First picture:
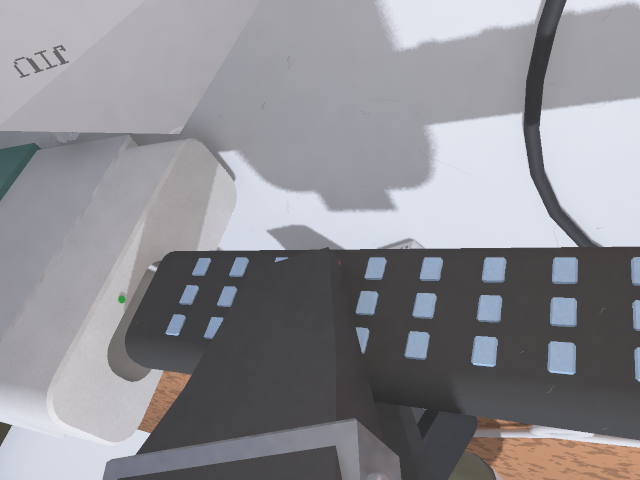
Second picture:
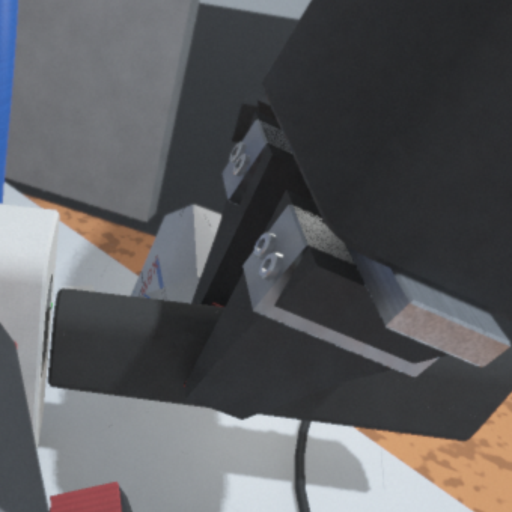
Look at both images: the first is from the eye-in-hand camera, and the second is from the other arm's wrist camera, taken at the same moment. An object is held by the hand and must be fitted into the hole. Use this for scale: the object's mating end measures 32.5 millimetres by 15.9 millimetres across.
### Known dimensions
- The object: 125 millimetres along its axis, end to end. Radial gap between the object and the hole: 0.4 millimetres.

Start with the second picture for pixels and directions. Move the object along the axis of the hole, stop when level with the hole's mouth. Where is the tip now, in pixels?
[45, 338]

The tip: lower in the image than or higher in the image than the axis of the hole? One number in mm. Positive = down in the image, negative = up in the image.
3.0

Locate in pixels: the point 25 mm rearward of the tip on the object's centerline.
[135, 349]

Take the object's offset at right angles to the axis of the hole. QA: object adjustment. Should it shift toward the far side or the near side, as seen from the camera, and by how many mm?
Near side, 2.3 mm

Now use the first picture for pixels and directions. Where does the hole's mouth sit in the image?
[149, 319]

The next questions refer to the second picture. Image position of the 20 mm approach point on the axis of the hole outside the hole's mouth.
[114, 336]

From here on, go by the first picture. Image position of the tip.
[160, 307]

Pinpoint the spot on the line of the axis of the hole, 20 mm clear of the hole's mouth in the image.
[205, 323]

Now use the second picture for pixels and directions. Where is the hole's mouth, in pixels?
[46, 328]

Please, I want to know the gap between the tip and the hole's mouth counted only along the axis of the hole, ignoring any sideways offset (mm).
2.0 mm

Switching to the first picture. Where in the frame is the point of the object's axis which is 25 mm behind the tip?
[232, 312]

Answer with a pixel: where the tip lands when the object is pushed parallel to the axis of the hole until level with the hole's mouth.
[155, 307]

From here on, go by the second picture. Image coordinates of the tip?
[52, 338]
